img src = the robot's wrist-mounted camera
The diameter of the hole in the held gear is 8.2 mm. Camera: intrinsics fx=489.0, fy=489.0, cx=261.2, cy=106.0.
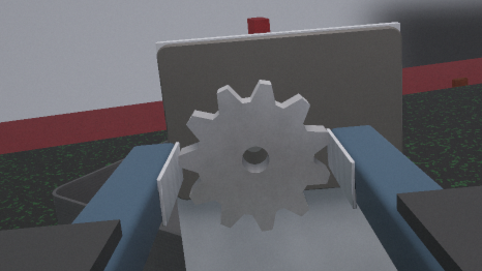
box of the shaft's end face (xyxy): [244, 134, 263, 152]
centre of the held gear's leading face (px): (255, 151)
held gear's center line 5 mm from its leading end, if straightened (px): (255, 157)
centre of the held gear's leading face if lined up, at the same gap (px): (253, 171)
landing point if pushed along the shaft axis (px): (254, 126)
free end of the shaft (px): (253, 143)
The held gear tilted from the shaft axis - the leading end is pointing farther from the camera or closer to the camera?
farther
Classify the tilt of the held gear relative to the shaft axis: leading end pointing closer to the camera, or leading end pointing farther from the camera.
farther
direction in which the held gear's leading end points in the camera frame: [-0.04, -0.19, 0.98]
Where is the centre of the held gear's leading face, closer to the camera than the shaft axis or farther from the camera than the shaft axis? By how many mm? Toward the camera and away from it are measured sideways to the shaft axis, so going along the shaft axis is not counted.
closer, 6.7 mm
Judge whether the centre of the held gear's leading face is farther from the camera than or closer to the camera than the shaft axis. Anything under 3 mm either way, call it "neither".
closer
